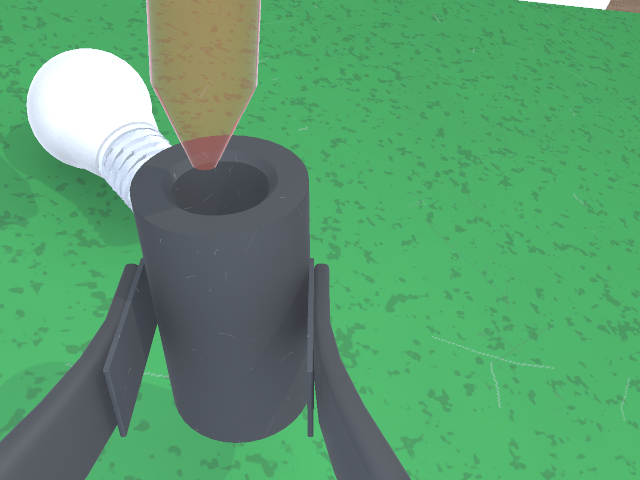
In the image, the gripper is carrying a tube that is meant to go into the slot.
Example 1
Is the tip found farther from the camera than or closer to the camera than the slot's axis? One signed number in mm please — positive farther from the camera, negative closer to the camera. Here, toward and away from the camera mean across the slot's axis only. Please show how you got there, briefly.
Tip at x=204, y=164, slot at x=220, y=180
Gap along the axis ≈ 8.0 mm
Pushed straight in, it lands at x=209, y=201
Its miss has a component of 19.1 px closer to the camera
Scale that way ≈ 3.06 px/mm
Offset = 19.1 / 3.06 = 6.2 mm
Answer: -6.2
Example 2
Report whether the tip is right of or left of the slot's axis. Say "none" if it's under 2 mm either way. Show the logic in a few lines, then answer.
Tip at x=204, y=164, slot at x=220, y=180
Gap along the axis ≈ 8.0 mm
Pushed straight in, it lands at x=209, y=201
Its miss has a component of 13.6 px left
Scale that way ≈ 5.39 px/mm
Offset = 13.6 / 5.39 = 2.5 mm
Answer: Left
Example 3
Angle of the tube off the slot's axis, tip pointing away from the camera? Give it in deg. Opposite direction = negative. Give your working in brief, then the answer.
Tip at x=204, y=164
20 mm back along its center line: x=204, y=53
If it were straight, that would be at x=190, y=57
The difference has a component of 3.2 px farther from the camera
At about 2.66 px/mm, that's 3.2 / 2.66 = 1.2 mm
Its back end leans asin(1.2 / 20) = 3° that way, so its tip points closer to the camera
Answer: -3
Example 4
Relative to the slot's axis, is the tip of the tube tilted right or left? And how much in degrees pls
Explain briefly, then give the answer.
Tip at x=204, y=164
20 mm back along its center line: x=204, y=53
If it were straight, that would be at x=190, y=57
The difference has a component of 13.9 px right
At about 6.38 px/mm, that's 13.9 / 6.38 = 2.2 mm
Its back end leans asin(2.2 / 20) = 6° that way, so its tip points left
Answer: Left, 6 deg
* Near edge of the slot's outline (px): x=224, y=209
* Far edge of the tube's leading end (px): x=203, y=158
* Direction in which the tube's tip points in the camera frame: [-0.10, 0.82, 0.57]
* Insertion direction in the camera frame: [0.00, 0.77, 0.63]
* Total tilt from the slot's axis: 7 deg
